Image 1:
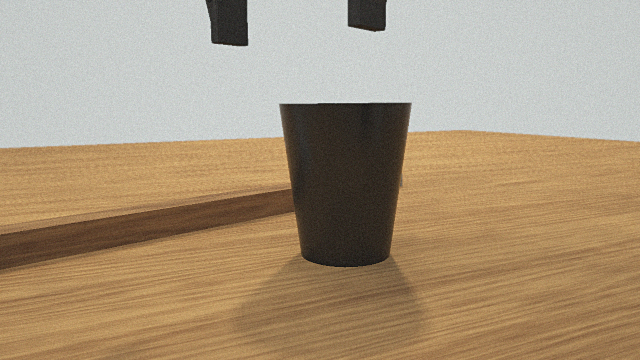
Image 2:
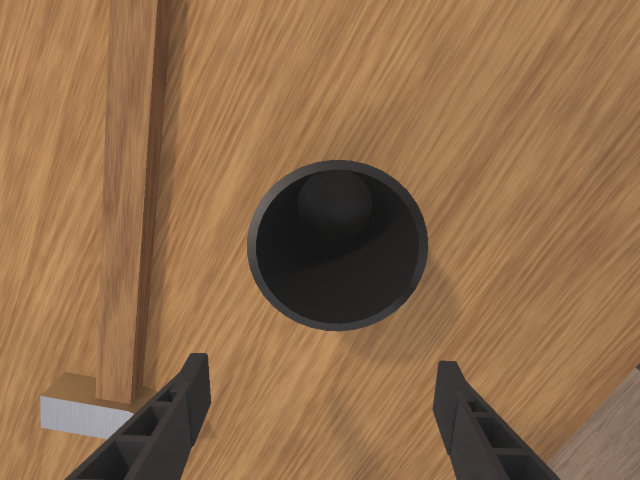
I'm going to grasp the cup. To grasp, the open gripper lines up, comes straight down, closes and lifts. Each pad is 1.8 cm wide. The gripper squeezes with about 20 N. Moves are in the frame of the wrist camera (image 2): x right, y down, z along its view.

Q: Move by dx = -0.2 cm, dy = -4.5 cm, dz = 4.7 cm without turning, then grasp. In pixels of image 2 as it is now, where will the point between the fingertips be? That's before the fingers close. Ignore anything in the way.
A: (317, 249)

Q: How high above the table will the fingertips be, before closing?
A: 5.4 cm

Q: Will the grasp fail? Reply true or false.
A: true

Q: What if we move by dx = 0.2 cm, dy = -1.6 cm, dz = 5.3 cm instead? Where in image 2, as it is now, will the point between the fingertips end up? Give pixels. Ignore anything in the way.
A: (325, 309)

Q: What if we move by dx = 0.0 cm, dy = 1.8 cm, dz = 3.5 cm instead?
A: (321, 395)

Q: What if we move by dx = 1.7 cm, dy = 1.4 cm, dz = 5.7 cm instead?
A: (357, 371)

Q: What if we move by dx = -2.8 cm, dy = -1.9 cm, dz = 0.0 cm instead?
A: (239, 327)

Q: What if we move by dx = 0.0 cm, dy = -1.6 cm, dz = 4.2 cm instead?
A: (321, 313)

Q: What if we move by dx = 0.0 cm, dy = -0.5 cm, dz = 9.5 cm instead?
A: (321, 316)

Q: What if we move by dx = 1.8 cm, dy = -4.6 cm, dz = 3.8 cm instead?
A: (363, 247)
